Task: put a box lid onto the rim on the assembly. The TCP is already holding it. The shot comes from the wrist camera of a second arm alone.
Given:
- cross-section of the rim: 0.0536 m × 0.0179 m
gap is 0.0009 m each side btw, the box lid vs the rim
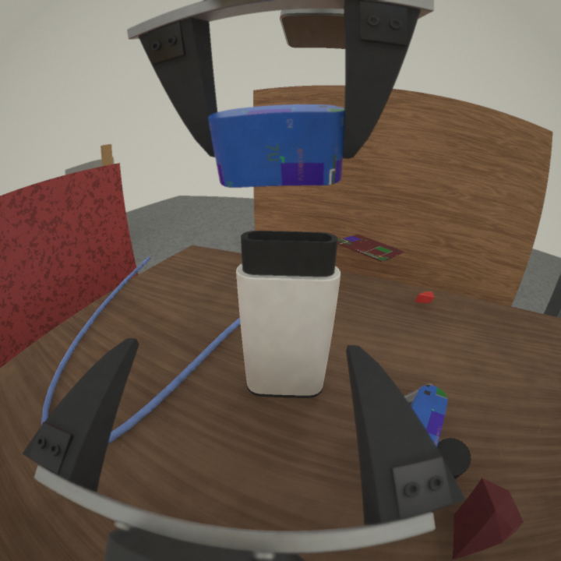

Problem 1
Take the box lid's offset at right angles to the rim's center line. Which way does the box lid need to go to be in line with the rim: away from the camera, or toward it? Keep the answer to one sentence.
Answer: It needs to go away from the camera.
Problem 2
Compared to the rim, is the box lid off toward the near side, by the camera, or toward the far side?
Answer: Toward the near side, 7.7 mm.
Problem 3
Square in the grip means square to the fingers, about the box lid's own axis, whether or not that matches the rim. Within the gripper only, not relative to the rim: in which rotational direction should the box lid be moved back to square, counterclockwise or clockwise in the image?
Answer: Clockwise
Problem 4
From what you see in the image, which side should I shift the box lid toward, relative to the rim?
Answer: The right
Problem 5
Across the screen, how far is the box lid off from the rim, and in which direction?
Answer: 5.3 mm to the left
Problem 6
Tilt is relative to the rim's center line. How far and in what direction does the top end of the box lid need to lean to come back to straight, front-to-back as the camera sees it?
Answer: 18° away from the camera
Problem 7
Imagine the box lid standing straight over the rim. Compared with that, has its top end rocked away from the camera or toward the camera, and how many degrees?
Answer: Toward the camera, 18 degrees.
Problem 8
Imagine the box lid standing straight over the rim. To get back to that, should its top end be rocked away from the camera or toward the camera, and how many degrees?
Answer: Away from the camera, 18 degrees.
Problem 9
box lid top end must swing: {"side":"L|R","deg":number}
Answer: {"side":"R","deg":4}
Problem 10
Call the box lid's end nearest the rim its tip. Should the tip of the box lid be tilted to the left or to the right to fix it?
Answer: The tip should be tilted to the left.
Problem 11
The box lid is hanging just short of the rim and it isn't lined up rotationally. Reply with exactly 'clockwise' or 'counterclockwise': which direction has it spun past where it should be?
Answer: clockwise
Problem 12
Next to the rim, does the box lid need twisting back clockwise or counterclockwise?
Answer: counterclockwise
